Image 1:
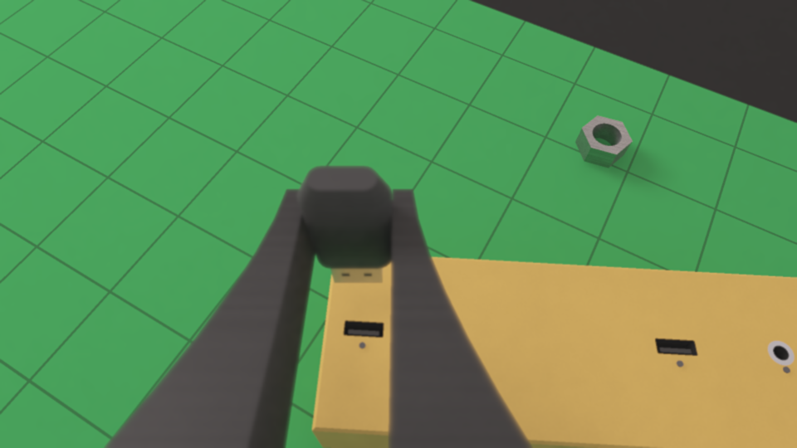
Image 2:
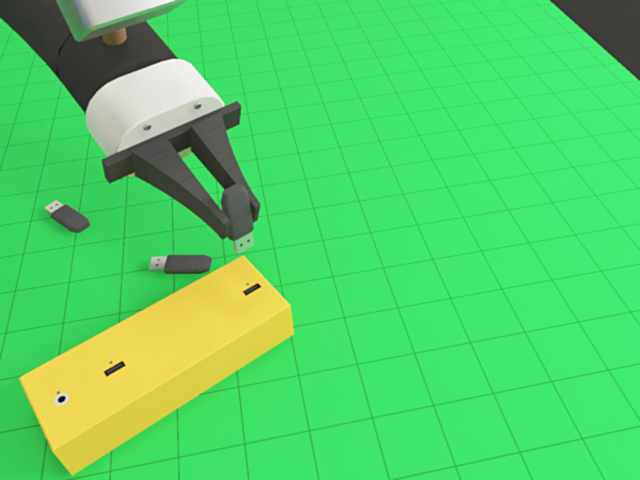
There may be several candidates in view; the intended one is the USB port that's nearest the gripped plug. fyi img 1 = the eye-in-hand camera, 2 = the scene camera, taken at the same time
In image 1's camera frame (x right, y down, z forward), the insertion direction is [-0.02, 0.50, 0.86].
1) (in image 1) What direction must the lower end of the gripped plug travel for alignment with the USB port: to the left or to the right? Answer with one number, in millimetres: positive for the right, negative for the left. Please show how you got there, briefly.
Tip at (358, 274), USB port at (363, 329)
Gap along the axis ≈ 39.7 mm
Pushed straight in, it lands at (364, 328)
Its miss has a component of 0.3 px to the right
Scale that way ≈ 3.22 px/mm
Offset = 0.3 / 3.22 = 0.1 mm
=> -0.1

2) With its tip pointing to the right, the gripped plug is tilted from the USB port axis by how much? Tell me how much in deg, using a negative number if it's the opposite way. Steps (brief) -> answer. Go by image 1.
Tip at (358, 274)
30 mm back along its center line: (349, 219)
If it were straight, that would be at (352, 211)
The difference has a component of 4.2 px to the left
At about 5.0 px/mm, that's 4.2 / 5.0 = 0.8 mm
Its top leans asin(0.8 / 30) = 2° that way, so its tip points to the right
=> +2

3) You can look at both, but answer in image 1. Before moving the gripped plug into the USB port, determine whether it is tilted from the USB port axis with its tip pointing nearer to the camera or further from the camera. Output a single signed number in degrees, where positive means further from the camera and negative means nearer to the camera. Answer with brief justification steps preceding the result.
If it were straight, the gripped plug would be seen about 25° from end-on
It's seen about 22° from end-on
Its top leans 25 - 22 = 3° nearer to the camera, so its tip points further from the camera
=> +3

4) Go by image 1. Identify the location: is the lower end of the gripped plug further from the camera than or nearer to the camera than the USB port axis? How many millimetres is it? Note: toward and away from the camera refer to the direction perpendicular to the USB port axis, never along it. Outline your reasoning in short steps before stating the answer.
Image 1: tip at (358, 274), USB port at (363, 329)
Image 2: tip at (244, 248), USB port at (251, 289)
Let g be the gap along the axis, d the offset away from image 1's camera, and s the offset to the right in image 1
s ≈ 0.1 mm
In image 1 it looks 13.3 mm out along the axis: 0.33 g + 0.94 d = 13.3
In image 2 it looks 25.8 mm out along the axis: 0.65 g - 0.62 d - 0.43 s = 25.8
Solving: g = 39.9 mm, d = 0.1 mm
=> further, 0.1 mm
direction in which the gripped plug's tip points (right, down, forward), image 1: [0.00, 0.45, 0.89]
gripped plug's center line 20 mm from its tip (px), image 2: (239, 223)
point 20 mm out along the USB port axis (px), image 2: (248, 269)
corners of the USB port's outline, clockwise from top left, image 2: (242, 291), (257, 282), (261, 286), (246, 296)
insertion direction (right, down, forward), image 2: [0.03, 0.70, 0.71]
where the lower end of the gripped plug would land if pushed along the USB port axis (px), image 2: (252, 289)

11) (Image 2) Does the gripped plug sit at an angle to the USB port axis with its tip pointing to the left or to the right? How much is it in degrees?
0°
